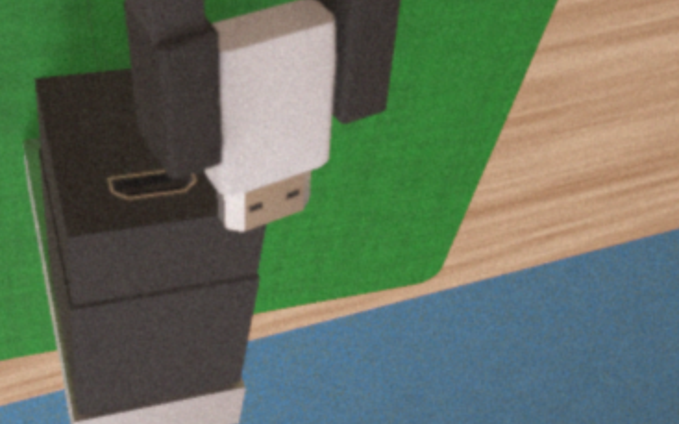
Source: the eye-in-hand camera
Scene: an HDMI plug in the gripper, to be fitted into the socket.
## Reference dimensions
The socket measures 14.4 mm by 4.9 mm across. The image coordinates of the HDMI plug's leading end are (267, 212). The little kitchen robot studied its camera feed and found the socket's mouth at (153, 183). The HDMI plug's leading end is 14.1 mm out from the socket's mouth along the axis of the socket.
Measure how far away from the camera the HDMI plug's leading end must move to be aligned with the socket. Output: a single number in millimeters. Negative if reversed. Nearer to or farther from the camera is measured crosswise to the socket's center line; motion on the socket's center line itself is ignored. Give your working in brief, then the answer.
Tip at (267, 212), socket at (153, 183)
Gap along the axis ≈ 14.1 mm
Pushed straight in, it lands at (256, 271)
Its miss has a component of 76.0 px nearer to the camera
Scale that way ≈ 4.38 px/mm
Offset = 76.0 / 4.38 = 17.4 mm
Final answer: +17.4
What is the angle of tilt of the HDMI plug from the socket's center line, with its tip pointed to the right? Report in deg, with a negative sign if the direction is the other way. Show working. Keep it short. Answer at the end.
Tip at (267, 212)
30 mm back along its center line: (268, 41)
If it were straight, that would be at (297, 49)
The difference has a component of 28.9 px to the left
At about 7.95 px/mm, that's 28.9 / 7.95 = 3.6 mm
Its back end leans asin(3.6 / 30) = 7° that way, so its tip points to the right
Final answer: +7
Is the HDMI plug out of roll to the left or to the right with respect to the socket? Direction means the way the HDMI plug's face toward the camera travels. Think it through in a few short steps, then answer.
Across its tip, its midline runs from (225, 227) to (307, 197)
Matched to the socket, that would run from (222, 222) to (310, 202)
So it's rolled about 9° to the right
Final answer: right
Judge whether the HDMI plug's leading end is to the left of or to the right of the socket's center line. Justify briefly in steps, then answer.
Tip at (267, 212), socket at (153, 183)
Gap along the axis ≈ 14.1 mm
Pushed straight in, it lands at (256, 271)
Its miss has a component of 111.0 px to the right
Scale that way ≈ 5.91 px/mm
Offset = 111.0 / 5.91 = 18.8 mm
Final answer: right
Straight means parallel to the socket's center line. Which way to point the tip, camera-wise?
Away from the camera.
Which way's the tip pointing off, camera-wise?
Toward the camera.
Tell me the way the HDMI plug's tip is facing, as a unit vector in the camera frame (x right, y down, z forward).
[0.02, 0.72, 0.70]
